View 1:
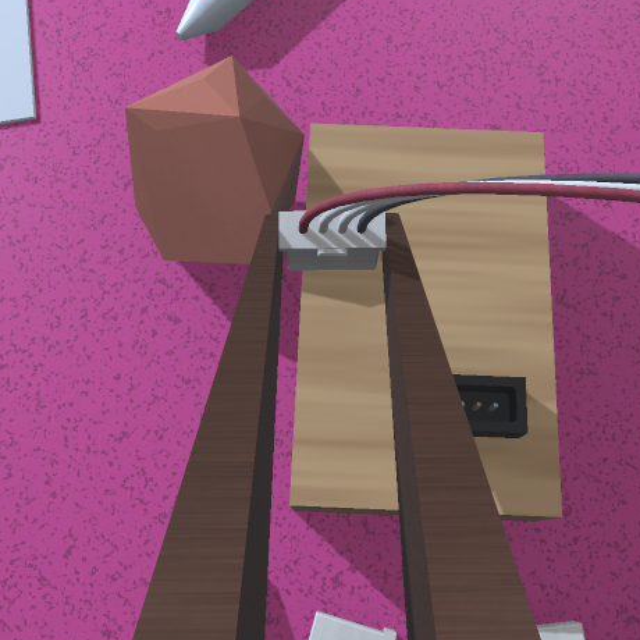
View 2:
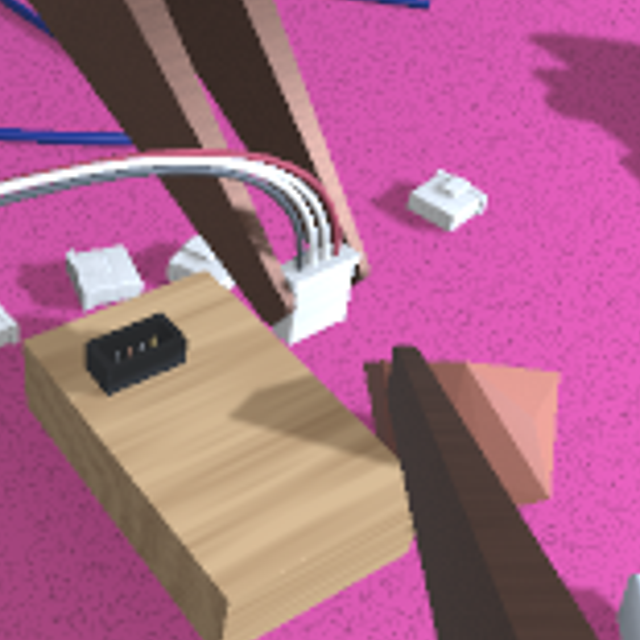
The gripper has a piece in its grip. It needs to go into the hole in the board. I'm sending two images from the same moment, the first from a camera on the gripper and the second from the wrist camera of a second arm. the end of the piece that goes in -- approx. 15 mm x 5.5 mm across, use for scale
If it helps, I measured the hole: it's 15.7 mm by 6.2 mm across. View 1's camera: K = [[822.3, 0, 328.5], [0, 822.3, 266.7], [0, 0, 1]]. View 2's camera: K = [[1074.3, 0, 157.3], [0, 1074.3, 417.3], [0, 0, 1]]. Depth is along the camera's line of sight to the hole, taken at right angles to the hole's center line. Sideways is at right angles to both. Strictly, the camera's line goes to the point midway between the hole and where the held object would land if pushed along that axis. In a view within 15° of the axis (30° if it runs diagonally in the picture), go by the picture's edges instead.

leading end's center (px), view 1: [332, 255]
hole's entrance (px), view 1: [471, 402]
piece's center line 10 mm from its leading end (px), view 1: [332, 238]
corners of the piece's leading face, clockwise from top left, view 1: [289, 240], [375, 239], [376, 270], [288, 270]
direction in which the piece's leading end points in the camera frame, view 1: [0.01, 0.25, 0.97]
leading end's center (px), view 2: [308, 325]
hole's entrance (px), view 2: [136, 340]
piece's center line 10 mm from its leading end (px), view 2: [314, 284]
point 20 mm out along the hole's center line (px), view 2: [139, 265]
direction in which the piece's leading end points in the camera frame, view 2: [-0.01, 0.73, 0.69]
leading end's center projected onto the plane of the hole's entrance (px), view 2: [300, 364]
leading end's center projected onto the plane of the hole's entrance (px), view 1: [331, 275]
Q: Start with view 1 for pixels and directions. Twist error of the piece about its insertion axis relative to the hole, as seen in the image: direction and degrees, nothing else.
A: counterclockwise 3°
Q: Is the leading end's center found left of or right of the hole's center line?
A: left
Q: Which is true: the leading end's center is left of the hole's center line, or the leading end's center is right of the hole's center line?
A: left
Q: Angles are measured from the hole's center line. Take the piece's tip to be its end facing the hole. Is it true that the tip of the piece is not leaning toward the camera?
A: Yes
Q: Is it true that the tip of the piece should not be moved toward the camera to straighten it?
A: No
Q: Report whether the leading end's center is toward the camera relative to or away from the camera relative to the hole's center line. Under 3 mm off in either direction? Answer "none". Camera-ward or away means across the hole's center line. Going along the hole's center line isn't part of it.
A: away
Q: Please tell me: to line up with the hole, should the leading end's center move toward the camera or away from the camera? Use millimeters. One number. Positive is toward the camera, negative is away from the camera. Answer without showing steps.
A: 13
